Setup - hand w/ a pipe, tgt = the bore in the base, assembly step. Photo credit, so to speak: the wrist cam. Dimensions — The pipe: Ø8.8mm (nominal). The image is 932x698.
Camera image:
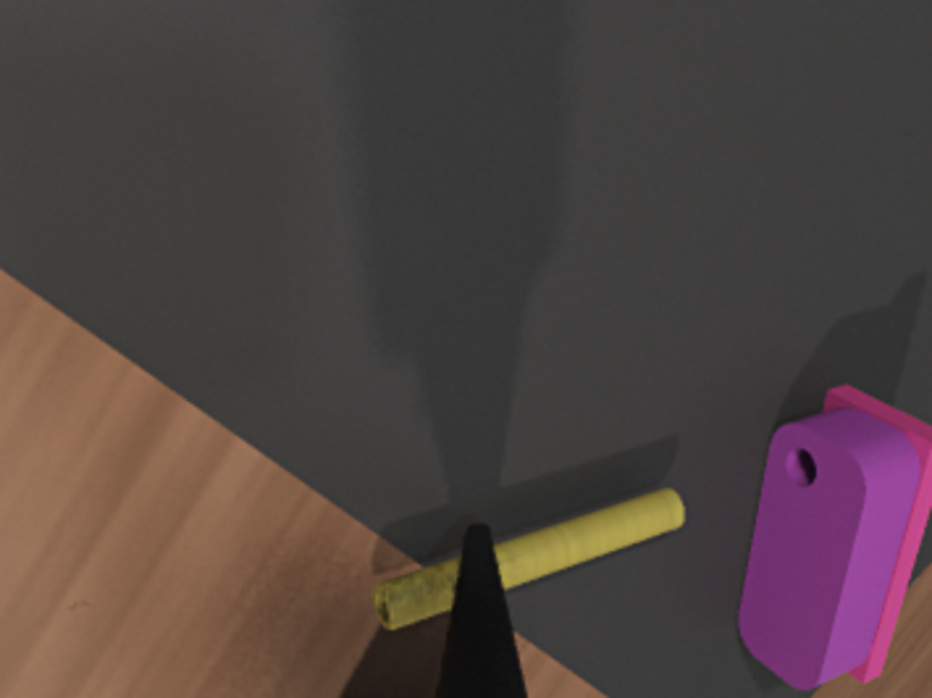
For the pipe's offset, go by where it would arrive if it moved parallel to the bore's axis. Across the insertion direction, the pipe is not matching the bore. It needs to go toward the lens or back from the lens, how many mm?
Toward the lens, 2.8 mm.

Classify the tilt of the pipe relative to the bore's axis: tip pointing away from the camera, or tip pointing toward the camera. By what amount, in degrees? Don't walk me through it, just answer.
0°

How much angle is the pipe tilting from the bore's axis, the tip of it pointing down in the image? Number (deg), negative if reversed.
0

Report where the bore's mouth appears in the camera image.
[801, 467]

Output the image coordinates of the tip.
[670, 508]

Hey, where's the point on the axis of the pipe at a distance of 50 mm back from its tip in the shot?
[462, 579]

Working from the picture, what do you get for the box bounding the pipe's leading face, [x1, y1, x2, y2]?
[657, 487, 684, 528]

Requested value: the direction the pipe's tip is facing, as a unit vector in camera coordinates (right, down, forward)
[0.85, -0.29, 0.44]

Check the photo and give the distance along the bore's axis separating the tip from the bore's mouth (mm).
34.8 mm

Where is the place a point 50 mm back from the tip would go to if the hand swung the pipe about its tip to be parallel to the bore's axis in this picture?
[462, 579]

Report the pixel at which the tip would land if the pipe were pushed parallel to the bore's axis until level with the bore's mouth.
[791, 466]
